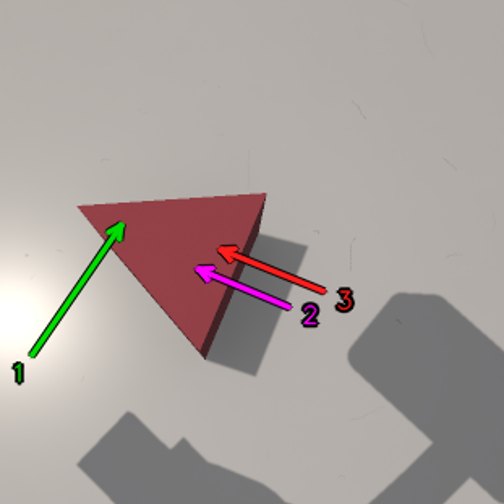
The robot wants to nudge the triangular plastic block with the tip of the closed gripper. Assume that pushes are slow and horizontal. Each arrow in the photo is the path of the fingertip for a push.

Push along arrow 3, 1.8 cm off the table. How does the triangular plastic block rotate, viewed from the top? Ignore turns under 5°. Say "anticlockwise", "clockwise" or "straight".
anticlockwise
